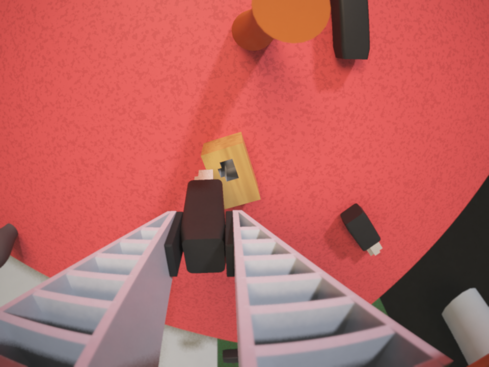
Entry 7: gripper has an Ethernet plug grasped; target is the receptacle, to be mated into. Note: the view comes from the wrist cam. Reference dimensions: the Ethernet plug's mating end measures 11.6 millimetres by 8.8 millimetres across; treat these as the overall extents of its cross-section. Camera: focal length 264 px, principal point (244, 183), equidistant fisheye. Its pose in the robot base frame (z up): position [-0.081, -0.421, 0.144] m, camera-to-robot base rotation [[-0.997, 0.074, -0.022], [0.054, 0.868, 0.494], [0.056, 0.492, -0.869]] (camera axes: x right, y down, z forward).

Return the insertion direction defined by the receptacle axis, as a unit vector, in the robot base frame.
[0.00, 0.00, -1.00]

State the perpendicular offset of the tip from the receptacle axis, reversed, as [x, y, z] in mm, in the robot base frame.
[-10.8, 3.1, 0.0]

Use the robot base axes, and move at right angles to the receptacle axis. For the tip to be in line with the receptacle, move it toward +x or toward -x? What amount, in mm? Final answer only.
10.8 mm -x

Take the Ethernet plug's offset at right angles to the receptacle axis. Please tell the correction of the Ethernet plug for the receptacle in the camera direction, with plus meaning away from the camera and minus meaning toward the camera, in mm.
+1.4 mm

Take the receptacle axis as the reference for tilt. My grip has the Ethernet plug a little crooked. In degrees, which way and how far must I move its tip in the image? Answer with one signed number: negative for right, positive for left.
-2.8°

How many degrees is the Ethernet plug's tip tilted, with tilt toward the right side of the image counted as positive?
-2.8°

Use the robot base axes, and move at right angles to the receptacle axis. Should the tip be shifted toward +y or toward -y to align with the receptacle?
+y

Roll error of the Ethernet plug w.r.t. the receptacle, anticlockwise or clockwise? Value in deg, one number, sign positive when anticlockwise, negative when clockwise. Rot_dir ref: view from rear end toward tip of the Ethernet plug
-17.1
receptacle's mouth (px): (229, 170)
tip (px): (206, 180)
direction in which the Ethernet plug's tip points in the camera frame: [-0.11, -0.48, 0.87]
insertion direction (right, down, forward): [-0.06, -0.49, 0.87]
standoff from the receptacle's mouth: 15.2 mm
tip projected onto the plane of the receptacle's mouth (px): (208, 166)
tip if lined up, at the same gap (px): (229, 184)
